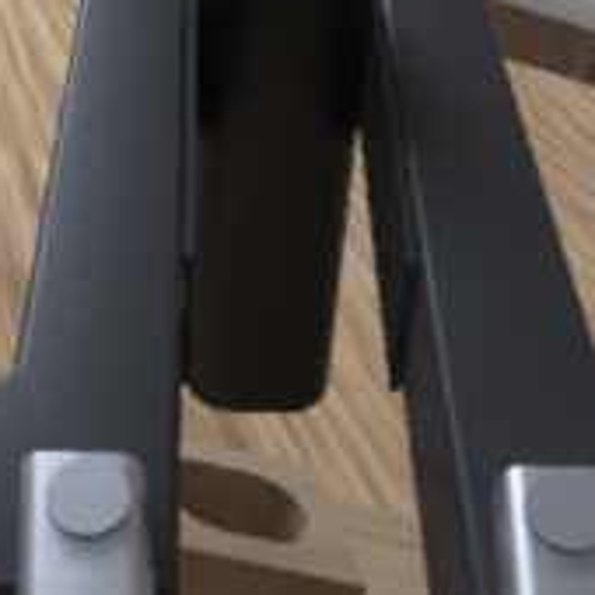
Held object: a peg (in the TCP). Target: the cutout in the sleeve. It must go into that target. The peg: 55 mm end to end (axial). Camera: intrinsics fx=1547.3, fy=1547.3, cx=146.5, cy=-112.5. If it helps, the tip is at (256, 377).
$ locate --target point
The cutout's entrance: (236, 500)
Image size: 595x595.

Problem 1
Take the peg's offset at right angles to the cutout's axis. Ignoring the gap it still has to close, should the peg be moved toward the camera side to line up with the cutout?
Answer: No

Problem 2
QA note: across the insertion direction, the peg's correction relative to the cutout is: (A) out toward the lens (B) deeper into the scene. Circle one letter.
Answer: B

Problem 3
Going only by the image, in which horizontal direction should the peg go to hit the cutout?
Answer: Rightward

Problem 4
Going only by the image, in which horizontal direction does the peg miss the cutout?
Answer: Leftward

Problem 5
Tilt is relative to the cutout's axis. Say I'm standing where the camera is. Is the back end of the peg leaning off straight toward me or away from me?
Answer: Toward

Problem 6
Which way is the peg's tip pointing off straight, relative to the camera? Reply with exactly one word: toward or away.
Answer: away

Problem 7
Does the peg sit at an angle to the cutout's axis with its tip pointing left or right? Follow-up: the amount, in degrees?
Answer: Right, 12°

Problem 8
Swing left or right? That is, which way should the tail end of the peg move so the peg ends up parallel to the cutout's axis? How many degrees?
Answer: Right, 12°

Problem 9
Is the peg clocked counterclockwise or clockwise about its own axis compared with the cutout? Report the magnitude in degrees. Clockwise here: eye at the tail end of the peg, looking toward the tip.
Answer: Clockwise, 9°

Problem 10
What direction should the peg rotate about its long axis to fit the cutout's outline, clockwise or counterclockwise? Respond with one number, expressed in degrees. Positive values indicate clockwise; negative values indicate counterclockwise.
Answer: -9

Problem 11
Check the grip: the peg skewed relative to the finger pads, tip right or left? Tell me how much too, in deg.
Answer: 0°
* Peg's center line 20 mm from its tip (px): (266, 231)
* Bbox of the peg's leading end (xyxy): [184, 339, 328, 416]
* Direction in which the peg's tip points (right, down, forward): [-0.01, 0.82, 0.57]
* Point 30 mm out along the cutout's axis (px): (356, 238)

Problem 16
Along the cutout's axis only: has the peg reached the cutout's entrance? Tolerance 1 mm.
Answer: No
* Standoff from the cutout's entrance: 1.38 cm
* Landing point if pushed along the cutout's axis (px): (202, 495)
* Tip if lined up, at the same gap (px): (290, 382)
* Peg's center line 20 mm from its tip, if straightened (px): (338, 196)
